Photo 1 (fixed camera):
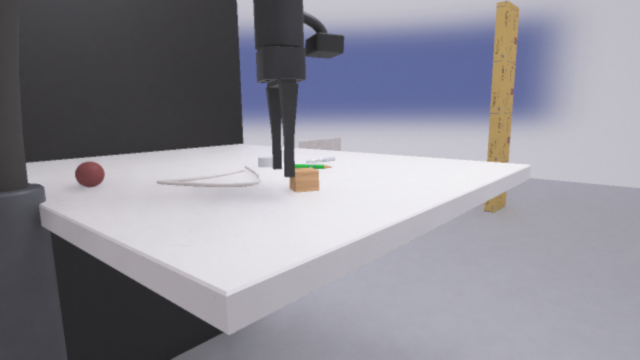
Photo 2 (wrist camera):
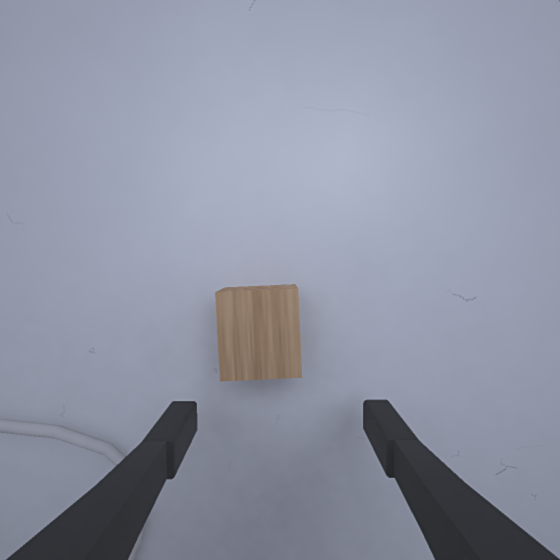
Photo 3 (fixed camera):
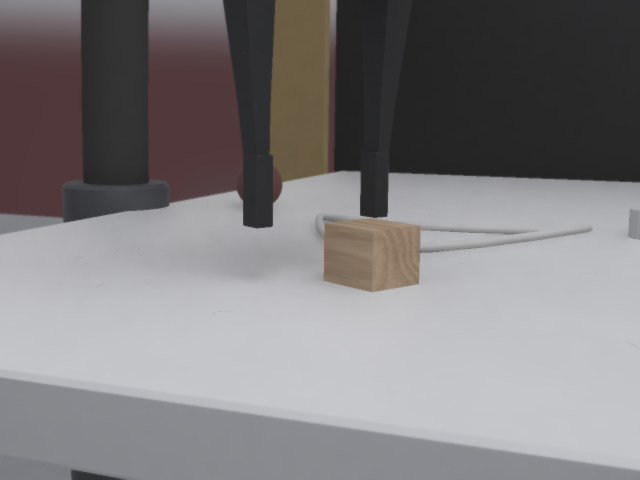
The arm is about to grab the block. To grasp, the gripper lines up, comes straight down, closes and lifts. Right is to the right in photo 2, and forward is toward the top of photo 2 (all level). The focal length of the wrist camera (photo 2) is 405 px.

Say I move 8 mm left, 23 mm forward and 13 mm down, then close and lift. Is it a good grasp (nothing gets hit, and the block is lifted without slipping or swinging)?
Yes

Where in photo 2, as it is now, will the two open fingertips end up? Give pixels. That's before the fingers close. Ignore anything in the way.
(183, 351) and (337, 350)

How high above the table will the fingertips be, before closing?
15 mm
